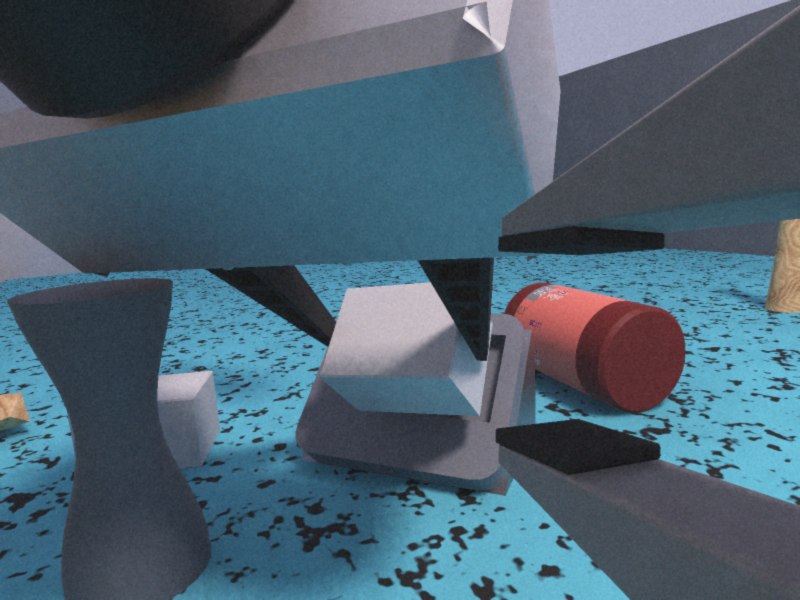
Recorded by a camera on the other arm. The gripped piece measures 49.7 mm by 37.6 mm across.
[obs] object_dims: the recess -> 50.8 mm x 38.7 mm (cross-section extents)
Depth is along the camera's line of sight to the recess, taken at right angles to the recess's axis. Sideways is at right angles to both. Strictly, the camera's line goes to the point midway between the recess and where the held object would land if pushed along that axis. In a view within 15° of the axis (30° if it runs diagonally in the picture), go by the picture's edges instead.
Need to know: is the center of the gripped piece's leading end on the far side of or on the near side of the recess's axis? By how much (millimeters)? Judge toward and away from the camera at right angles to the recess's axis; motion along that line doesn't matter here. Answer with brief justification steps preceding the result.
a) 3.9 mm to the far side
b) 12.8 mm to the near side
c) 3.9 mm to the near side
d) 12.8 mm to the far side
Leading end at (425,368), recess at (437,371)
Gap along the axis ≈ 12.0 mm
Pushed straight in, it lands at (434,382)
Its miss has a component of 8.0 px to the near side
Scale that way ≈ 2.07 px/mm
Offset = 8.0 / 2.07 = 3.9 mm
Final answer: c
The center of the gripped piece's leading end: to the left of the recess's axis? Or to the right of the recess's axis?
Left
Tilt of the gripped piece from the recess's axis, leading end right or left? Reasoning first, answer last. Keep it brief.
Leading end at (425,368)
30 mm back along its center line: (393,329)
If it were straight, that would be at (401,326)
The difference has a component of 8.2 px left
At about 2.86 px/mm, that's 8.2 / 2.86 = 2.9 mm
Its tail end leans asin(2.9 / 30) = 6° that way, so its leading end points right
Final answer: Right
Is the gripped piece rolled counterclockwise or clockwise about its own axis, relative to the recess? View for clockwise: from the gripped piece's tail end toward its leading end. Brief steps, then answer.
Across its leading end, its midline runs from (416,412) to (433,328)
Matched to the recess, that would run from (415,412) to (435,328)
So it's rolled about 2° counterclockwise
Final answer: Counterclockwise
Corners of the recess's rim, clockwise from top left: (394,329), (506,335), (490,422), (369,408)
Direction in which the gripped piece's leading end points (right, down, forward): [0.41, 0.54, 0.73]
